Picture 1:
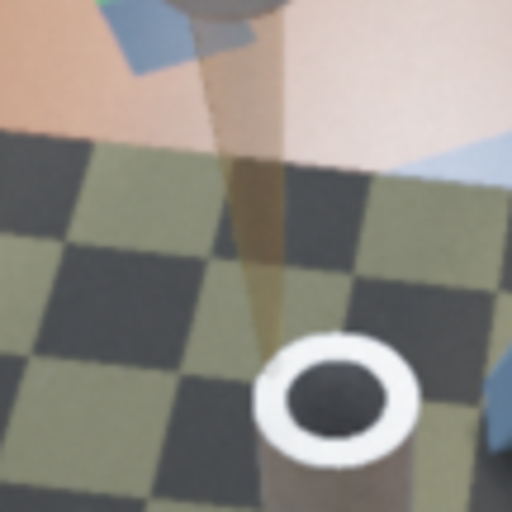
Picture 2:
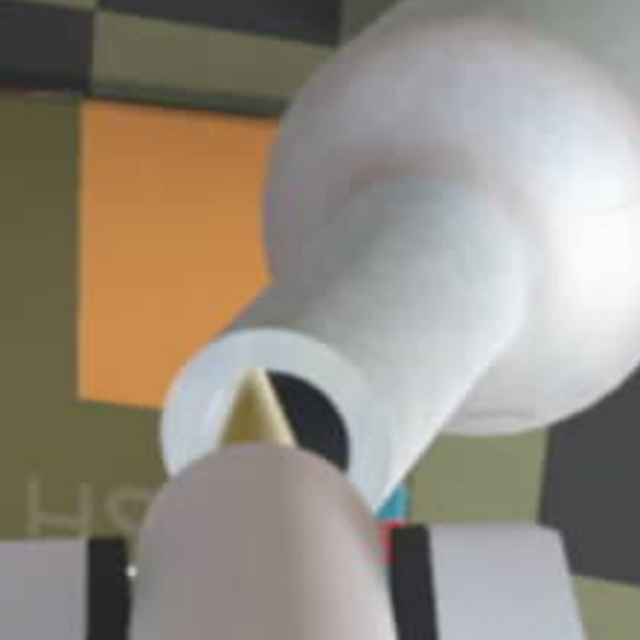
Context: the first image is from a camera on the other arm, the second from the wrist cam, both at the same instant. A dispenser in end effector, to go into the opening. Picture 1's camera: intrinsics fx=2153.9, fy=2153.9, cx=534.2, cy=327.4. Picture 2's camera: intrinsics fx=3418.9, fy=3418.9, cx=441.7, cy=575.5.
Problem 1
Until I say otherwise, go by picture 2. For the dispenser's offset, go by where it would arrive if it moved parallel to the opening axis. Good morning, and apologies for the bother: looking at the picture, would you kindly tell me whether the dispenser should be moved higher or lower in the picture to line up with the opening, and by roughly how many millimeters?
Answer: Lower, by 5.5 mm
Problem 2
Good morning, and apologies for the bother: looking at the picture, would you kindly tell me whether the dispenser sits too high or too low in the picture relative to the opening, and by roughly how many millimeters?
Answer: Too high, by 5.5 mm
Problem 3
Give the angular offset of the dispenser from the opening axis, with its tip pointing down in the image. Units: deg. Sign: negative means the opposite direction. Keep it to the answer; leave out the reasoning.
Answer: 4.1
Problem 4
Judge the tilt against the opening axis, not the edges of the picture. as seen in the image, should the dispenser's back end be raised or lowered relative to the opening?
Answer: it should be lowered.
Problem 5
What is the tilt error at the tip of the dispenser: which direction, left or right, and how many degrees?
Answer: Left, 17.2°
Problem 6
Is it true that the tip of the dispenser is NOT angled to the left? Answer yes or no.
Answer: no
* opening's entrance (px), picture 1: x=336, y=398
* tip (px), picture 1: x=273, y=373
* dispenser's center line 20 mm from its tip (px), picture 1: x=252, y=179
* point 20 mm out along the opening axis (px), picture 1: x=333, y=256
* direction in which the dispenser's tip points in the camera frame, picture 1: [0.02, 0.82, 0.57]
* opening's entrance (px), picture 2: x=276, y=444
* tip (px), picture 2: x=251, y=376
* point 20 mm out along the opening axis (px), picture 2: x=175, y=558
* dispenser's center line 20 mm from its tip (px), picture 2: x=255, y=464
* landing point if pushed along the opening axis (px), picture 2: x=270, y=357
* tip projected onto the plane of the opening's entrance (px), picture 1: x=274, y=399
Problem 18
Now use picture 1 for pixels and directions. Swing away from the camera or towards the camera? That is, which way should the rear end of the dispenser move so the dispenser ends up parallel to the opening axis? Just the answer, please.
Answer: towards
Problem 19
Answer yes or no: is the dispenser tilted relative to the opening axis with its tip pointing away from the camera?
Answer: no
